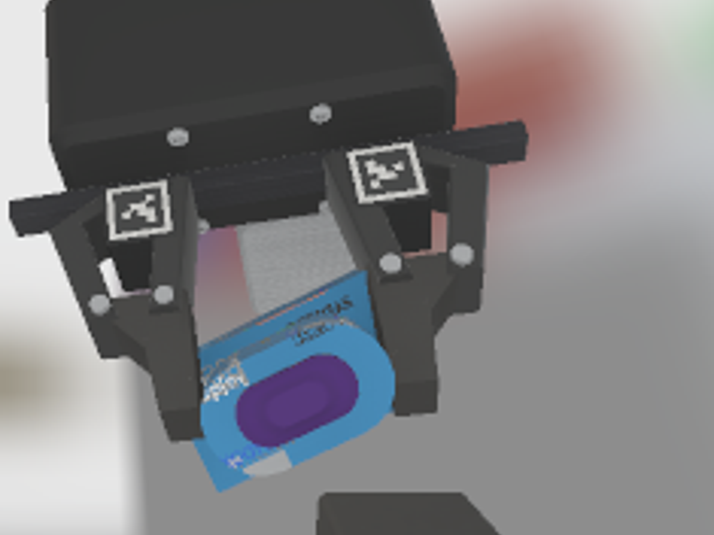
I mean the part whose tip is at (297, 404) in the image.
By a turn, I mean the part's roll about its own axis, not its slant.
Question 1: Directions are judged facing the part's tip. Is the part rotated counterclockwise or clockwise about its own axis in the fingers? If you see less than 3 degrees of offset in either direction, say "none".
counterclockwise
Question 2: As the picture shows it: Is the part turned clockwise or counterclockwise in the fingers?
counterclockwise
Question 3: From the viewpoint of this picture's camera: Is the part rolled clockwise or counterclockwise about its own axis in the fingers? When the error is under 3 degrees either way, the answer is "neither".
counterclockwise
